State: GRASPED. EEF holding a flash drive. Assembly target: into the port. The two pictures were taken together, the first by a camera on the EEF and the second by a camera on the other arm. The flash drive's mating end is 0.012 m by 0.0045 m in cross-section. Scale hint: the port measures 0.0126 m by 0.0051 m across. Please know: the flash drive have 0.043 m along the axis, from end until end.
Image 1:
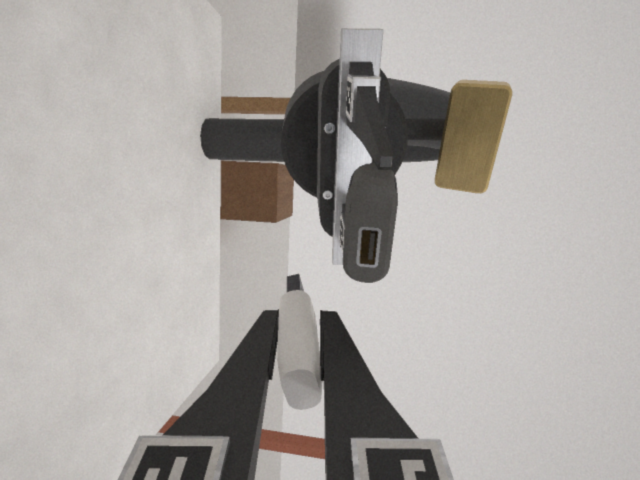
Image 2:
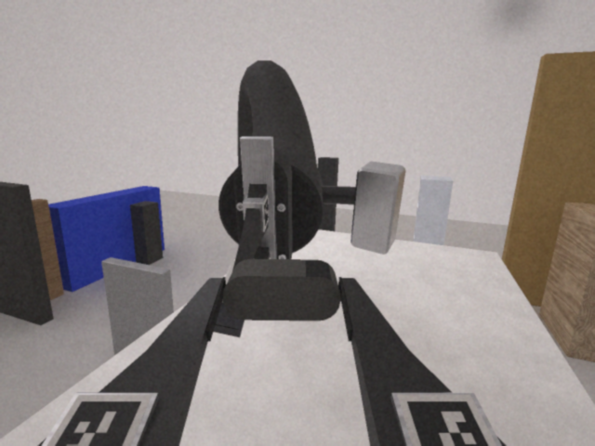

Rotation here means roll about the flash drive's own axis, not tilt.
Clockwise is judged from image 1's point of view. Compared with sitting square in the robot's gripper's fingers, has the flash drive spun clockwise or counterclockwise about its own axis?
counterclockwise

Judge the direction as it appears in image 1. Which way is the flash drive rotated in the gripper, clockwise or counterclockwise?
counterclockwise
